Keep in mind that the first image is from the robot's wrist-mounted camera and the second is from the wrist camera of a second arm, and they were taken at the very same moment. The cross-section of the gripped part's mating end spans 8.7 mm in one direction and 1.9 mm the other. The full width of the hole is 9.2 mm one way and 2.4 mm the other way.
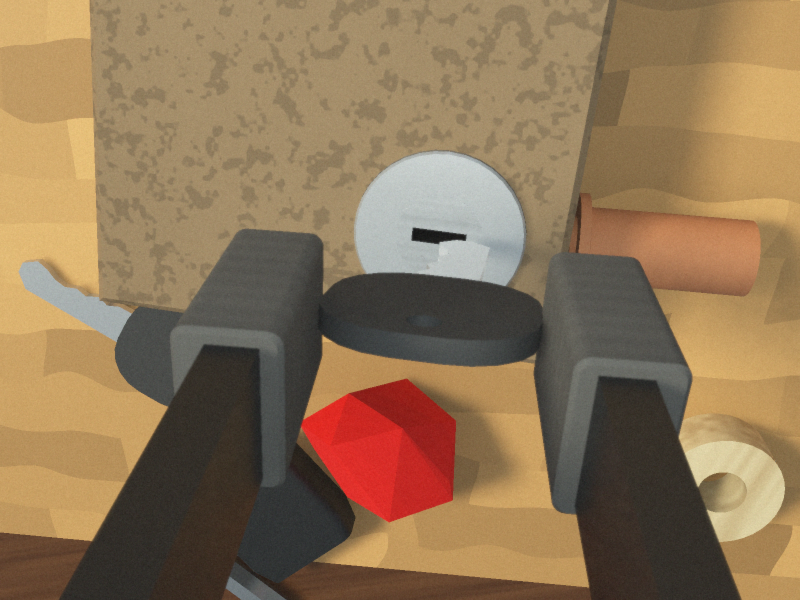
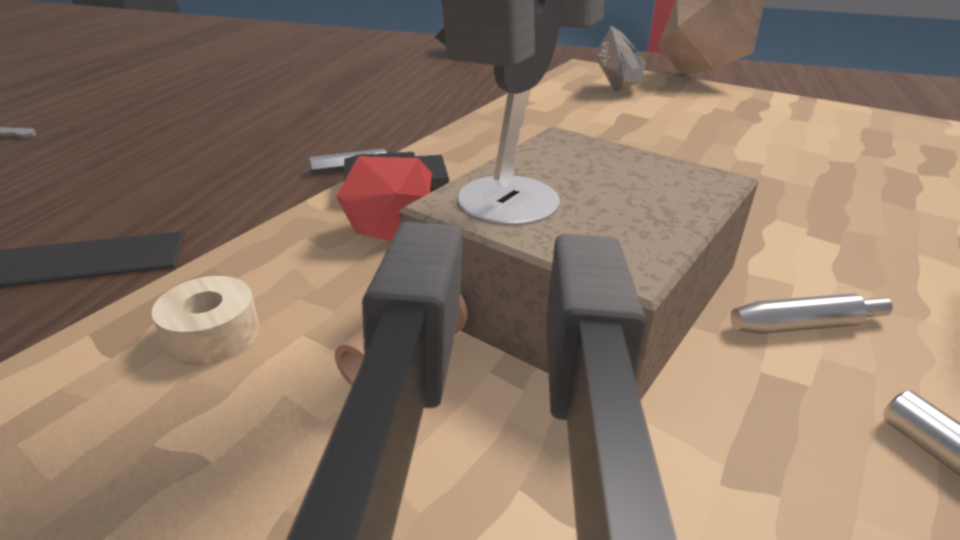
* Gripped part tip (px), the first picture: (463, 246)
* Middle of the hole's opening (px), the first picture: (438, 237)
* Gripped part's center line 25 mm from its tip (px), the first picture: (446, 284)
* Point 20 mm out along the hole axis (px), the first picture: (429, 278)
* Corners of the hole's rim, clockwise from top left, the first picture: (412, 227), (466, 234), (464, 247), (411, 240)
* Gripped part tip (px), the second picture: (502, 185)
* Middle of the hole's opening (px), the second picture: (508, 196)
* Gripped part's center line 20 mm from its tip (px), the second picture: (515, 115)
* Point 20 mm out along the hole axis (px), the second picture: (511, 129)
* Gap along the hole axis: 5.5 mm
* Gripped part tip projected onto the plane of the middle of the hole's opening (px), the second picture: (502, 203)
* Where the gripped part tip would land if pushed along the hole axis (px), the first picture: (465, 236)
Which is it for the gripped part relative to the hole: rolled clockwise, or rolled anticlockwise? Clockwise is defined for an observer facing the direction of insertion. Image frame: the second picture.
Anticlockwise
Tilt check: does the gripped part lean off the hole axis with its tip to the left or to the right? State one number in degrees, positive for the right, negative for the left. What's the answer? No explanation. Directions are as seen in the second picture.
-7
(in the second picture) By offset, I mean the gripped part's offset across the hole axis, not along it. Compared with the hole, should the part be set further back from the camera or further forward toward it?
Further back
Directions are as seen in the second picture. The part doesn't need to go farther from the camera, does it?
Yes, it does.
